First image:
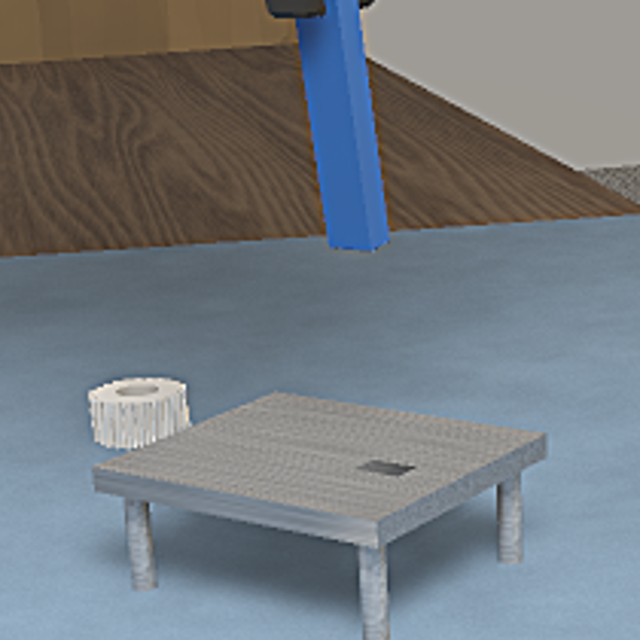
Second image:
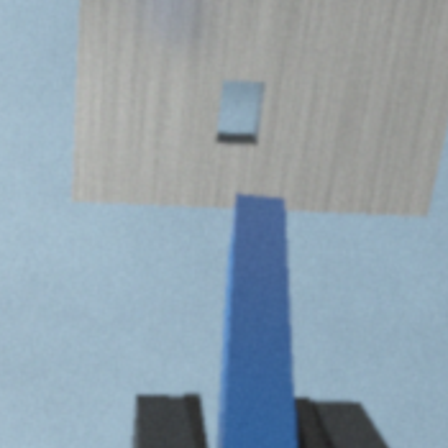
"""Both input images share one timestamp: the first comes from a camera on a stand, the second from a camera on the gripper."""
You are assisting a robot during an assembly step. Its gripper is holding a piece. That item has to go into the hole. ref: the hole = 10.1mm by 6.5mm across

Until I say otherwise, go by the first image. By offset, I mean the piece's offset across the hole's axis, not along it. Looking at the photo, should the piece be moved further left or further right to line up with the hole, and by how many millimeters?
Further right, 3 mm

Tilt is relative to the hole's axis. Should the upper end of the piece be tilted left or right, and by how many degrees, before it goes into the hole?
Right, 5 degrees

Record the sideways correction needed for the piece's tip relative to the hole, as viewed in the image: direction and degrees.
Left, 5°

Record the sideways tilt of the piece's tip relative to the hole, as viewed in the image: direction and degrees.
Right, 5°

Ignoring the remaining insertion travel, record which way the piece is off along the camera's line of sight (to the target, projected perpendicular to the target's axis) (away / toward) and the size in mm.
Toward, 2 mm

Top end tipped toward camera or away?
toward
